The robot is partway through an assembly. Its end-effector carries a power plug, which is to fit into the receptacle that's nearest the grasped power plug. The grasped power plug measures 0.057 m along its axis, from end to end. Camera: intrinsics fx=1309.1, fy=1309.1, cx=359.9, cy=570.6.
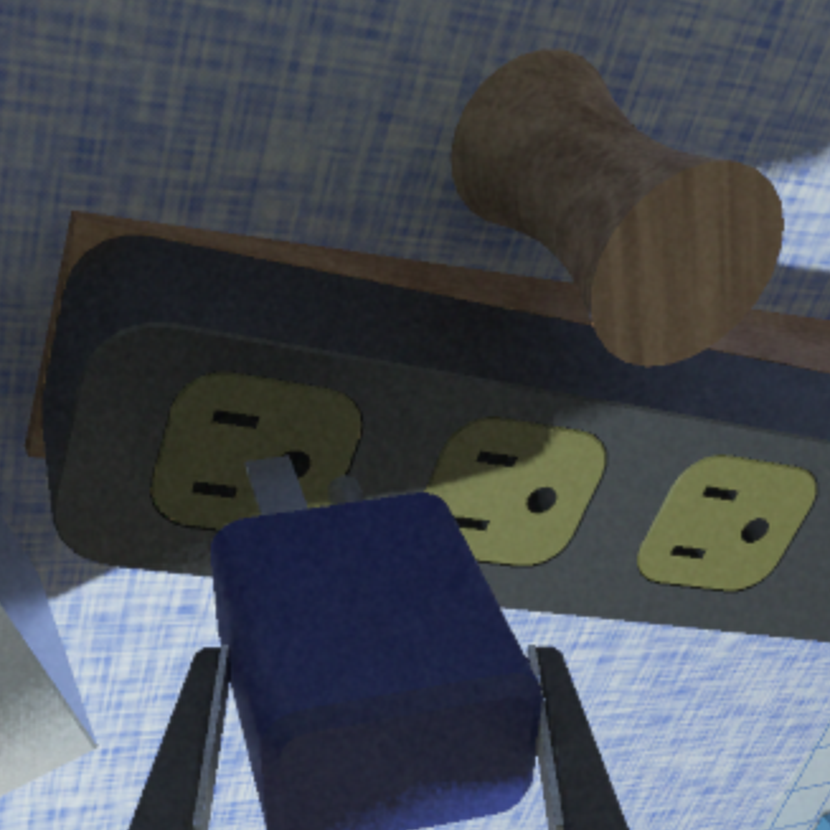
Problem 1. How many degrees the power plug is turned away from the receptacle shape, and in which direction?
18.5° counterclockwise

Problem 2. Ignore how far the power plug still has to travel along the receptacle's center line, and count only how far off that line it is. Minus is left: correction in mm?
-4.8 mm

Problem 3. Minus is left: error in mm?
4.8 mm
